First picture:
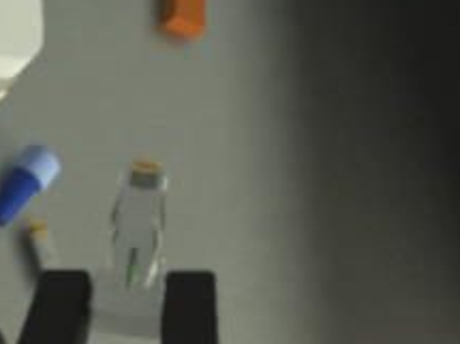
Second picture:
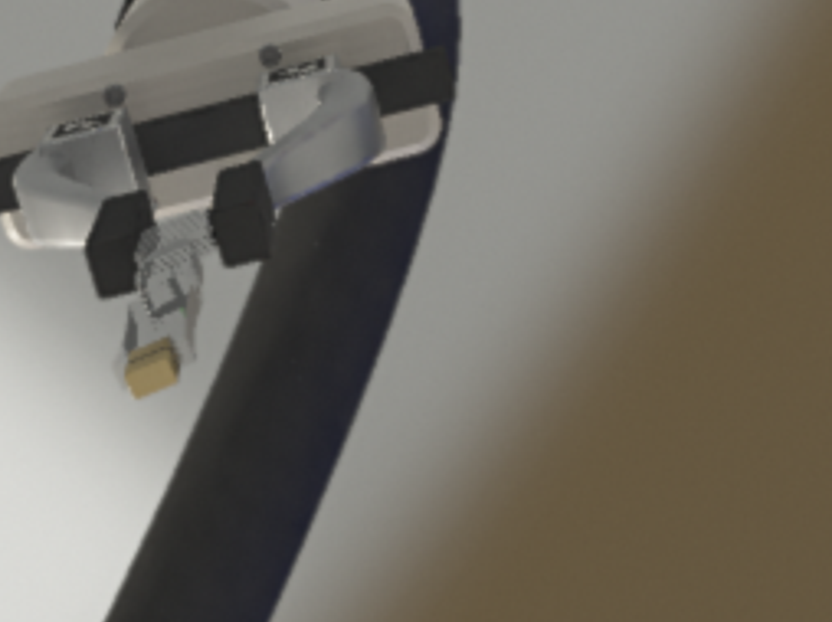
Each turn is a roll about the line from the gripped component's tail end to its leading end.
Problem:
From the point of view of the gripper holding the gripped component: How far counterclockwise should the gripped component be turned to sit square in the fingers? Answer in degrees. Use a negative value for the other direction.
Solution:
9
